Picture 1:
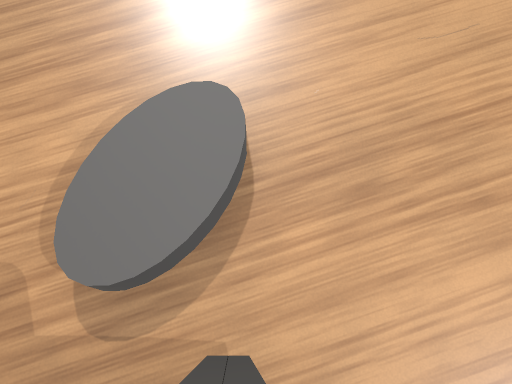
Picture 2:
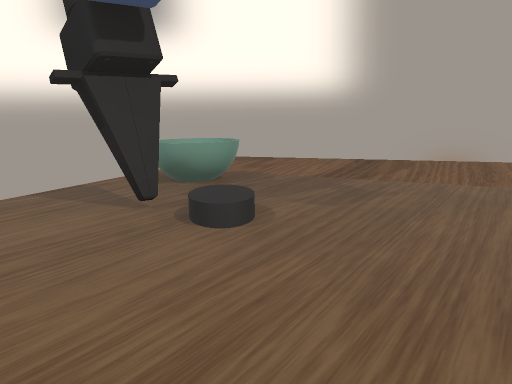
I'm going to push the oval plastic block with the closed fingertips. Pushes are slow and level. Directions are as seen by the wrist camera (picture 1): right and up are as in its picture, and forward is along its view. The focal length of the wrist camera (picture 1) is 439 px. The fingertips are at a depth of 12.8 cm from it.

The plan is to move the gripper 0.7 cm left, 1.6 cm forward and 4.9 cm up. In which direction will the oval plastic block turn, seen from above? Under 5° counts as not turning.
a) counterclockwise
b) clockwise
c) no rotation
a

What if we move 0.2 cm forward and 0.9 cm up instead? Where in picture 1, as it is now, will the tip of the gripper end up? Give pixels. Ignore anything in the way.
(229, 333)

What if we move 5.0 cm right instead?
(402, 366)
